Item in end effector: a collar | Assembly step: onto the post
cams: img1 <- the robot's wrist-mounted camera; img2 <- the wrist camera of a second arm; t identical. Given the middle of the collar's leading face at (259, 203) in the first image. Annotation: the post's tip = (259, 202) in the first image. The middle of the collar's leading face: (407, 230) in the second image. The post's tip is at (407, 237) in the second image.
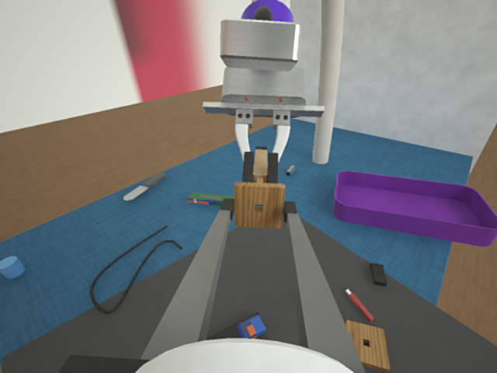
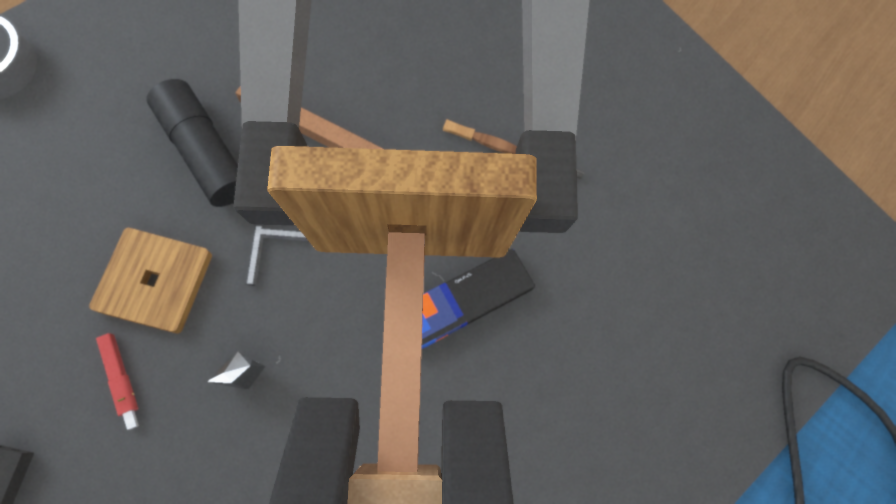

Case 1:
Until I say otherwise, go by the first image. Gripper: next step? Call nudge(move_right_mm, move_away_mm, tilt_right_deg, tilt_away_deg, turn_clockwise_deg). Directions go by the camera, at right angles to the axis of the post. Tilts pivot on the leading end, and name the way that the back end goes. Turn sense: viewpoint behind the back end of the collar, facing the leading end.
nudge(0.0, 0.0, 0, 0, 0)
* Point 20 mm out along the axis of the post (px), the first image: (258, 217)
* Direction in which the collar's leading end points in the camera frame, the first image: [0.05, -0.48, 0.88]
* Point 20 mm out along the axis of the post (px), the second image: (411, 132)
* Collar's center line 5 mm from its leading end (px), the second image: (408, 203)
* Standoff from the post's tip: 1.3 mm
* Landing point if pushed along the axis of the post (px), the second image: (407, 237)
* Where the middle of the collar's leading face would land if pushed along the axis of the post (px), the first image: (259, 202)

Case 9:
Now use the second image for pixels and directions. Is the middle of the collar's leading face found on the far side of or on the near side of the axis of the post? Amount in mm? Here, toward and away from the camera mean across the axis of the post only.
0.0 mm
